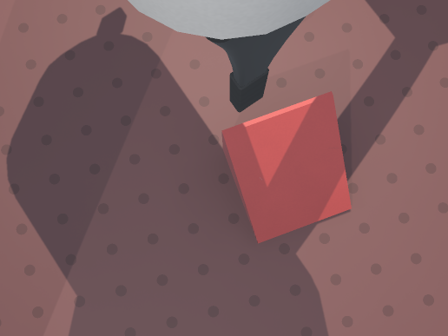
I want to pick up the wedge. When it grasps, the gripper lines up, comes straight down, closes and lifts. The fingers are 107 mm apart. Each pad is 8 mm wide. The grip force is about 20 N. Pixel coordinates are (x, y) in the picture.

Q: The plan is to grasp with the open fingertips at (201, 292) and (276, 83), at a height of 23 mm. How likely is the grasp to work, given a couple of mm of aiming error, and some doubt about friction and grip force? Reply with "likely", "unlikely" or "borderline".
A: unlikely
